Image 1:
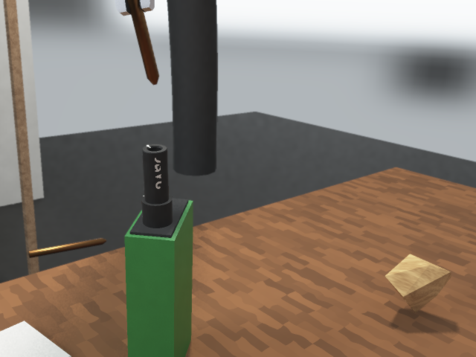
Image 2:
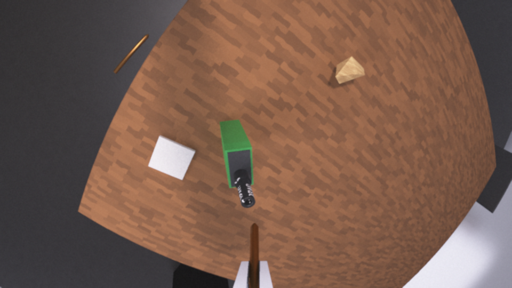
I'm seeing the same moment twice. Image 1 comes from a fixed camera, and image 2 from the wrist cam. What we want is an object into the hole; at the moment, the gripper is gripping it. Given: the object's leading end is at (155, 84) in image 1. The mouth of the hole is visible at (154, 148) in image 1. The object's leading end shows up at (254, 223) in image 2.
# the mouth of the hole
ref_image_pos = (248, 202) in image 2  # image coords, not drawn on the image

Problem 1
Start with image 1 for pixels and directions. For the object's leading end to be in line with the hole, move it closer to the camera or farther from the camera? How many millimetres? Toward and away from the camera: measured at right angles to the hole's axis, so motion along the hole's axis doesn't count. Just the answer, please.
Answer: 7.8 mm closer

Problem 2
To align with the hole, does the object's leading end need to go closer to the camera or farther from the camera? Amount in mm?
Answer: 7.8 mm closer

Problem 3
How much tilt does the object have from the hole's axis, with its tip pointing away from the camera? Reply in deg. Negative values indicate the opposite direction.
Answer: -2.8

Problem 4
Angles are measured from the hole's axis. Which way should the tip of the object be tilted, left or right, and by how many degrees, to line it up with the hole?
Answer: Left, 11.5 degrees

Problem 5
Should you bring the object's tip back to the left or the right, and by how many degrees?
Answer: The left, 11.5°
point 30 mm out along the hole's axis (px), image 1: (152, 98)
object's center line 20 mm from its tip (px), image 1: (146, 49)
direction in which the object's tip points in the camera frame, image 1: [0.18, 0.90, 0.39]
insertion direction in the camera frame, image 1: [-0.03, 0.91, 0.41]
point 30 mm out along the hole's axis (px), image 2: (254, 224)
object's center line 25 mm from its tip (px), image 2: (254, 247)
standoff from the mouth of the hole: 35.8 mm
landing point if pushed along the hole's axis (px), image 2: (247, 197)
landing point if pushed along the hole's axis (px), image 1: (157, 143)
